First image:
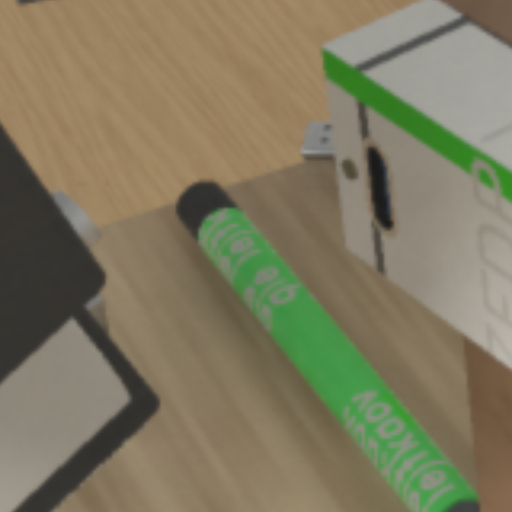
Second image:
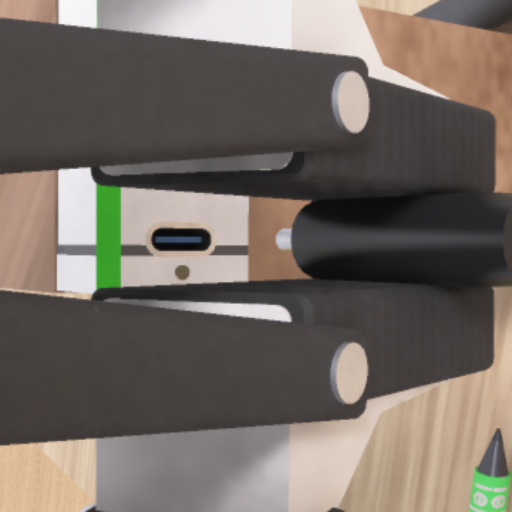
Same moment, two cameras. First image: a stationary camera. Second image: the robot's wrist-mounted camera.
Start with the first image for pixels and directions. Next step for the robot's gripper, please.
It's lined up and straight, so push it straight in.
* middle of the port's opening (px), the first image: [380, 188]
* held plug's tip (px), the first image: [102, 325]
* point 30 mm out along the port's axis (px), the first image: [87, 332]
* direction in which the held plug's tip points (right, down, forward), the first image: [0.74, -0.39, 0.54]
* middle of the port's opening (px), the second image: [181, 239]
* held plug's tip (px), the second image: [306, 239]
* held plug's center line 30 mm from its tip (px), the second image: [494, 240]
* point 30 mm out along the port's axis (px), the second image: [313, 239]
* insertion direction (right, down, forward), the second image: [-0.65, -0.01, 0.76]
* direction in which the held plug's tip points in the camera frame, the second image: [-0.64, -0.01, 0.77]
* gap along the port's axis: 28.6 mm
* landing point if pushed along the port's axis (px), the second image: [181, 239]
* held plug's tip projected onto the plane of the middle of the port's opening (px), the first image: [380, 188]
